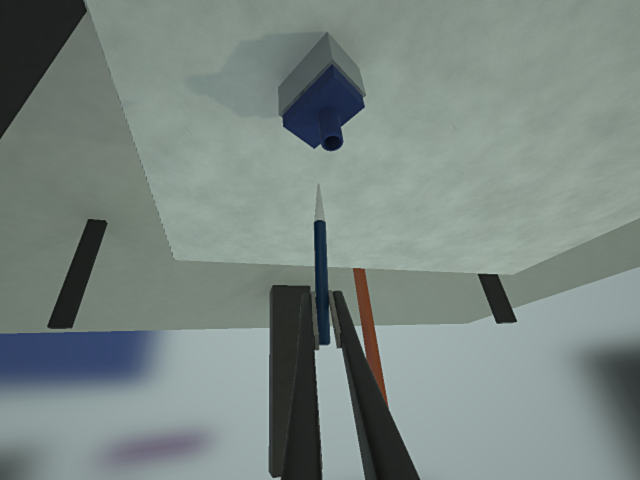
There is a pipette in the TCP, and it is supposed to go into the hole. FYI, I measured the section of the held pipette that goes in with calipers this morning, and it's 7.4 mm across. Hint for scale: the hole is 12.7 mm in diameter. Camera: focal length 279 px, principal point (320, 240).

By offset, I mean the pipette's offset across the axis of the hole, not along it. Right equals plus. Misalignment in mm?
-13 mm

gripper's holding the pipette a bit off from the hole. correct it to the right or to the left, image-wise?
to the right

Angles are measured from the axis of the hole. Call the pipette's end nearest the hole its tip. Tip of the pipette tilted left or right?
Right

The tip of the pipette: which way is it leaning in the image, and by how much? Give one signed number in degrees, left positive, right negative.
-4°

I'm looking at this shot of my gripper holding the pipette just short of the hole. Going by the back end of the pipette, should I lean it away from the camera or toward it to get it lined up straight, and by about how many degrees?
Toward the camera, 12°

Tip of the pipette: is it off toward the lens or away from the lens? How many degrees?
Toward the lens, 12°

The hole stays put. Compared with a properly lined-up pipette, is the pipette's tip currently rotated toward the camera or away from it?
The tip is rotated 12° toward the camera.

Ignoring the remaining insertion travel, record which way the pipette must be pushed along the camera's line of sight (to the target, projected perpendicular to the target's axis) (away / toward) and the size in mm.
Toward, 8 mm

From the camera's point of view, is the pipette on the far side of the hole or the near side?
The far side

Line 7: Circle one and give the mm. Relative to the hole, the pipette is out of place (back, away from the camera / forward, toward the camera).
Back, away from the camera, 8 mm
